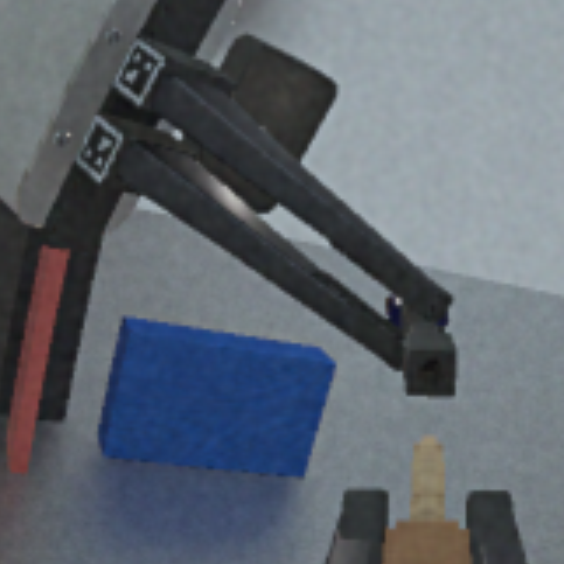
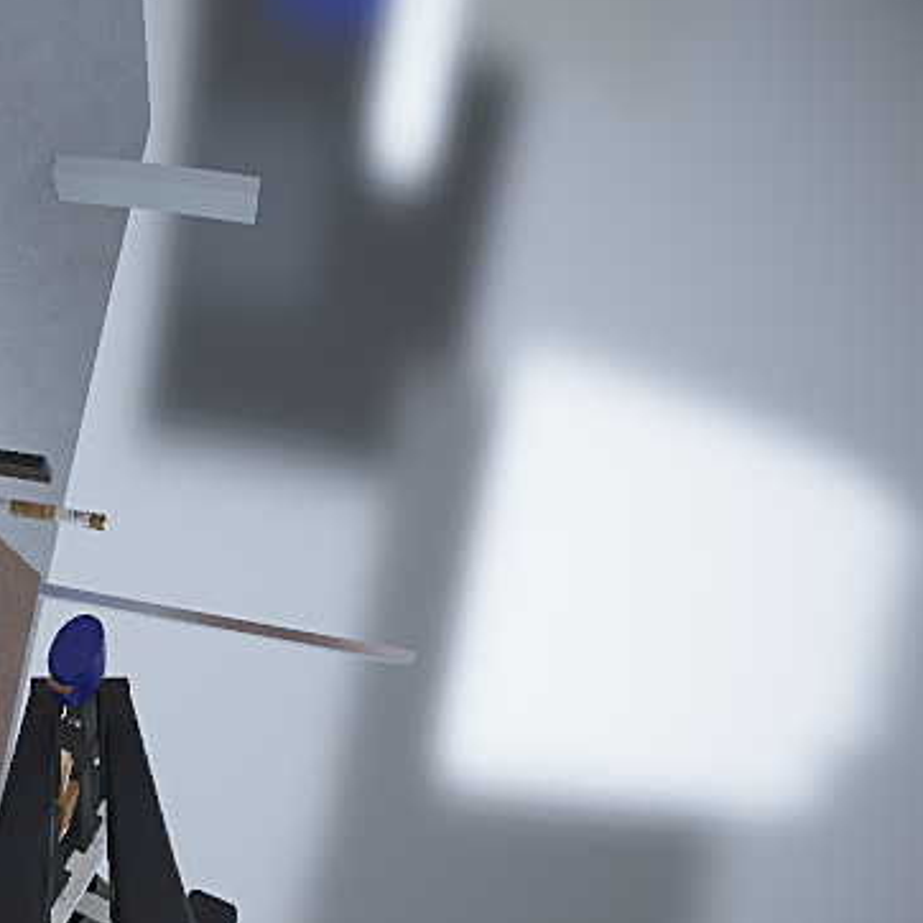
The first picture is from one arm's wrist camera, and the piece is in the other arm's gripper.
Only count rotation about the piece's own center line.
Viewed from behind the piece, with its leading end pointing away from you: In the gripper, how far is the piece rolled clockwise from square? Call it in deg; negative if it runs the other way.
27
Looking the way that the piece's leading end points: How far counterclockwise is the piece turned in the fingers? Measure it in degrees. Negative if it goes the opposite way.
-27
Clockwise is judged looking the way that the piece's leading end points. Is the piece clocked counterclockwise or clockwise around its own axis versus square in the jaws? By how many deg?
Clockwise, 27 deg
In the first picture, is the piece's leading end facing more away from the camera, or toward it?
Toward
